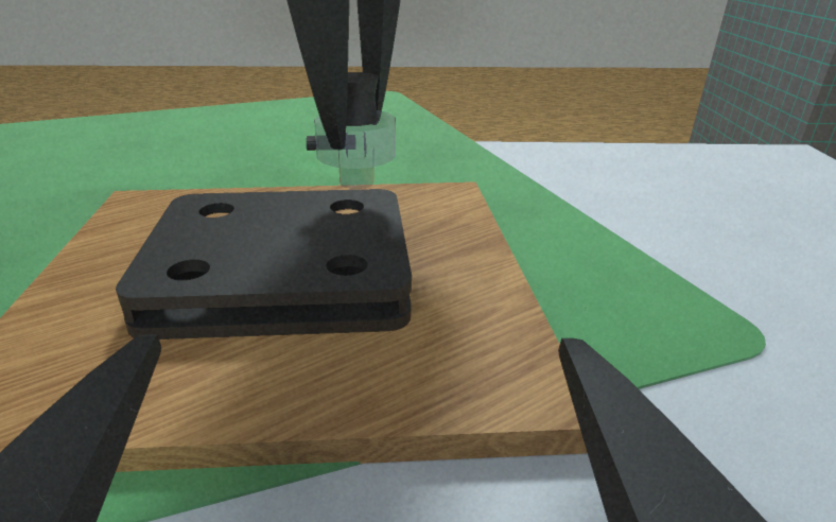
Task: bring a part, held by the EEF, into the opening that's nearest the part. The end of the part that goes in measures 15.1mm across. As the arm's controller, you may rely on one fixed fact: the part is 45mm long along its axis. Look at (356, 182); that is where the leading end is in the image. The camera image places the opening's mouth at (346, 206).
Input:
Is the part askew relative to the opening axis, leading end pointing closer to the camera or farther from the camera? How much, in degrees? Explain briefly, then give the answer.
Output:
If it were straight, the part would be seen about 68° from end-on
It's seen about 68° from end-on
Its back end leans 68 - 68 = 0°
=> 0 degrees

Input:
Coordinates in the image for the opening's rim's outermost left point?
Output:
(329, 206)

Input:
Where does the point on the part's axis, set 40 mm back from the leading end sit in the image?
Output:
(354, 89)

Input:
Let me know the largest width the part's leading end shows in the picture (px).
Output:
33 px

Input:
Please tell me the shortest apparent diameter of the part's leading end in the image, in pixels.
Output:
12 px

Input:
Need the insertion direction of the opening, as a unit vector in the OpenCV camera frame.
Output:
[0.01, 0.86, 0.51]

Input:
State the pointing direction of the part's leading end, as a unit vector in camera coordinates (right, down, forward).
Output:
[0.01, 0.86, 0.51]

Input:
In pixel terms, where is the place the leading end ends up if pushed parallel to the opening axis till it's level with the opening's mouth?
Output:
(357, 207)
